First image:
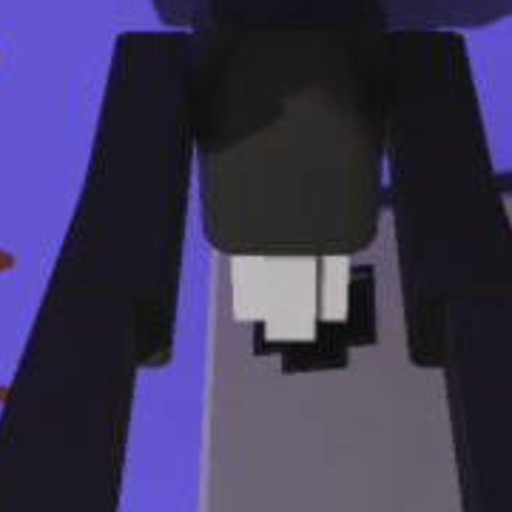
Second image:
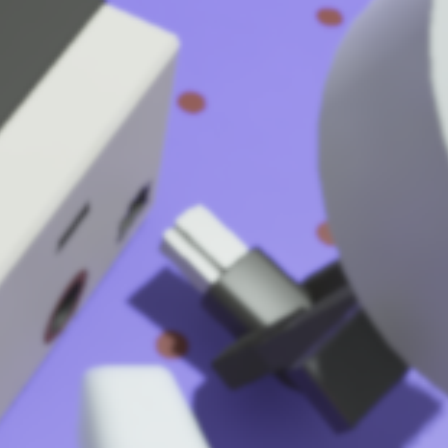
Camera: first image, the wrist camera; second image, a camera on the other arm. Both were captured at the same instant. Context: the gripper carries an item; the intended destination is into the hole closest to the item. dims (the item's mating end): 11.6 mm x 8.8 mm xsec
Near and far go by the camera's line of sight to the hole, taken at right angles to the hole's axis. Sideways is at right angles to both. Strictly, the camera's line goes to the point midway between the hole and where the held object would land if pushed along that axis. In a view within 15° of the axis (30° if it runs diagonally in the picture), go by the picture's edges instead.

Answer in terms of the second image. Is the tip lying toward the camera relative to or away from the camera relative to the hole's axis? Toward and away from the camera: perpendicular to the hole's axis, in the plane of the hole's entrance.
Toward

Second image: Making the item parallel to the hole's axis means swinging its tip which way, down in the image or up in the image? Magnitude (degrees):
Down, 16 degrees

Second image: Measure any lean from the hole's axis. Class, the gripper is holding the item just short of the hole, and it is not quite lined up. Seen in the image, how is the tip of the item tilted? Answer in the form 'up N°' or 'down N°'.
up 16°

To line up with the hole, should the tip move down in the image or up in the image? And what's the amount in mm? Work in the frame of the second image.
Down, 1.4 mm

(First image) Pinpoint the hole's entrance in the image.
(314, 309)

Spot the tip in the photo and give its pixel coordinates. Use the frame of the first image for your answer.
(290, 291)

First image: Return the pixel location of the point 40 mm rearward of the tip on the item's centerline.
(290, 38)

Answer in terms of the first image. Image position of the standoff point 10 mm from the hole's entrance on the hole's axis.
(292, 272)

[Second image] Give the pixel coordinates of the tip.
(178, 226)

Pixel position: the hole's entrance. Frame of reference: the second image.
(134, 212)

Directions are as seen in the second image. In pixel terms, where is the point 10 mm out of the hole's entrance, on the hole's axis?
(174, 232)

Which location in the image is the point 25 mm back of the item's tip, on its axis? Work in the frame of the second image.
(261, 305)

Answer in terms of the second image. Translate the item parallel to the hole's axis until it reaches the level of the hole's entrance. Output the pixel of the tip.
(135, 205)

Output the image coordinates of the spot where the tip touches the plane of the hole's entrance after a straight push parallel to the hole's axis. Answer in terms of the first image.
(313, 330)
